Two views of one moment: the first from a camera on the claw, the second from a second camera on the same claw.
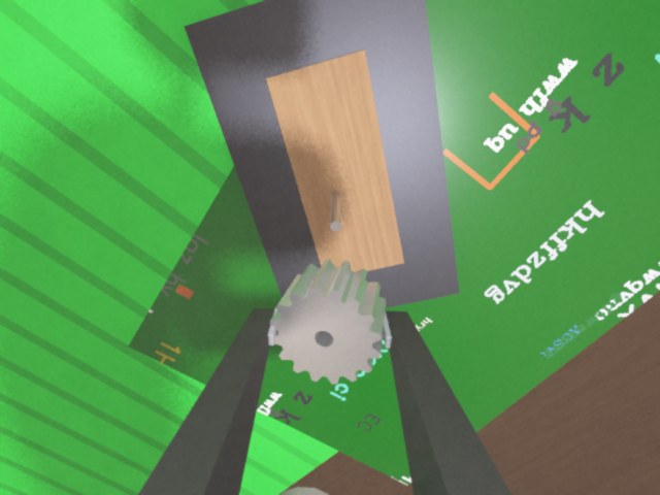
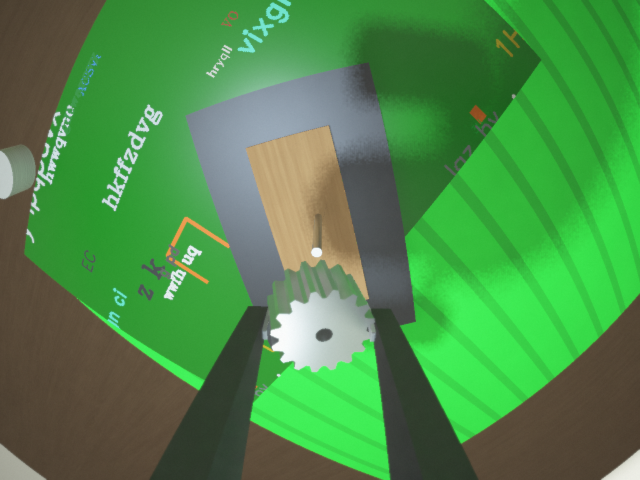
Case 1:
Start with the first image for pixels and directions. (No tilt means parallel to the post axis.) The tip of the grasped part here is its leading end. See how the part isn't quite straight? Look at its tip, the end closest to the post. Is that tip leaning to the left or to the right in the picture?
Right

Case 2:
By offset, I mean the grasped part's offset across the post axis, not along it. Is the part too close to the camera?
No.

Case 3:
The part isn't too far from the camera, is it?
Yes, it is.
